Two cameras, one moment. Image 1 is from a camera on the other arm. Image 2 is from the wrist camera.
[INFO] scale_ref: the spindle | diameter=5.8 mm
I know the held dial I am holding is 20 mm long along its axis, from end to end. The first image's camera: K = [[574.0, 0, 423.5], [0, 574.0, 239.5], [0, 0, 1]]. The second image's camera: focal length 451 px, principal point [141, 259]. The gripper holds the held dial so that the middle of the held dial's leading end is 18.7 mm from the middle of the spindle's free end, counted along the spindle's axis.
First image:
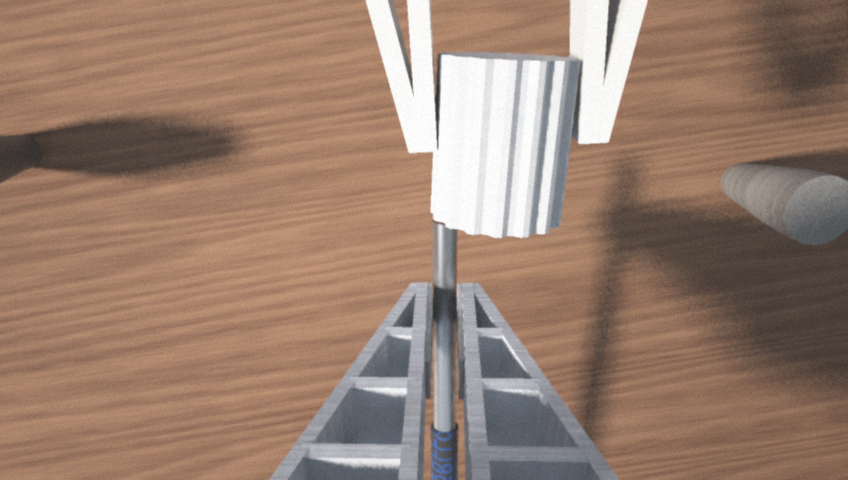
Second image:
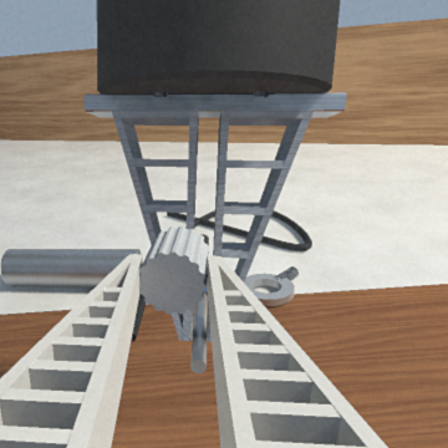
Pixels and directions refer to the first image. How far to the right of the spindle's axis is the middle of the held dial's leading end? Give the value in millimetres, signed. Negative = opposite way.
8.5
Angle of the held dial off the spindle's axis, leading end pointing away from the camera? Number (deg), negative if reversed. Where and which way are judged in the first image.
0
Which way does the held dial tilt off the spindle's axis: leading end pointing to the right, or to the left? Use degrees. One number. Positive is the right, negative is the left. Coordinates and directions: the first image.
-3
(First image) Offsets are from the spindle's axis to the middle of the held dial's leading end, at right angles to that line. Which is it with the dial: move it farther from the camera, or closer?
Move it farther from the camera, 51.1 mm.
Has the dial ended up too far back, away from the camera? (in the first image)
No
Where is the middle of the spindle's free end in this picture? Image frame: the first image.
[444, 220]
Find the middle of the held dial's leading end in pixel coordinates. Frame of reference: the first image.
[495, 215]
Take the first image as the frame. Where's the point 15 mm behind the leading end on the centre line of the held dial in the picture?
[505, 100]
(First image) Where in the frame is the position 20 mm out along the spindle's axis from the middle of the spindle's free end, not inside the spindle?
[444, 133]
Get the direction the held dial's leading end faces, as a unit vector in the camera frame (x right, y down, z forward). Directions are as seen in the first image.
[-0.03, 0.93, 0.36]
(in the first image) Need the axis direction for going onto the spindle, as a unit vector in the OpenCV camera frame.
[0.01, 0.93, 0.36]
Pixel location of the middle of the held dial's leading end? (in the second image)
[180, 254]
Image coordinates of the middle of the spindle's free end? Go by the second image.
[198, 366]
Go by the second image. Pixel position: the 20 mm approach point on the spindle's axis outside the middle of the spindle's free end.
[196, 402]
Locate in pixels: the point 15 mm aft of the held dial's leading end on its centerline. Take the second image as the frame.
[173, 275]
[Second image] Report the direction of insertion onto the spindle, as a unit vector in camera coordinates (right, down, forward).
[0.14, -0.37, 0.92]
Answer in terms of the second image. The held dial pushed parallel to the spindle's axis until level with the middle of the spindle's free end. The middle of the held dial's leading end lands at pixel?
[183, 233]
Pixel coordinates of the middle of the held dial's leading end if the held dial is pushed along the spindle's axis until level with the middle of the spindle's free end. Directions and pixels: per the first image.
[491, 337]
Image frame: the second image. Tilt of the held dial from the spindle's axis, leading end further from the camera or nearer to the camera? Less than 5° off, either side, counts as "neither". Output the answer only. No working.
neither
